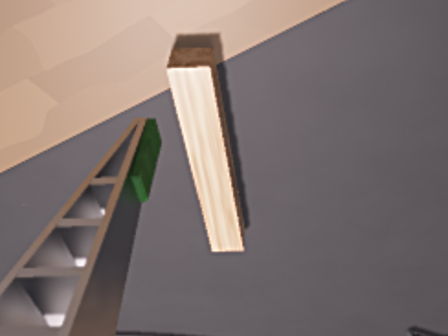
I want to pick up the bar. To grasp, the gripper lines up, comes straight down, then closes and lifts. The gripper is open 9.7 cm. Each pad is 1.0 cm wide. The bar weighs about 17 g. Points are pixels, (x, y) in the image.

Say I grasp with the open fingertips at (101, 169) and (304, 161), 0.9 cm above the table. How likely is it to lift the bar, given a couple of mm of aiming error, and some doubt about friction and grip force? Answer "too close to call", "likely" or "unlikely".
too close to call
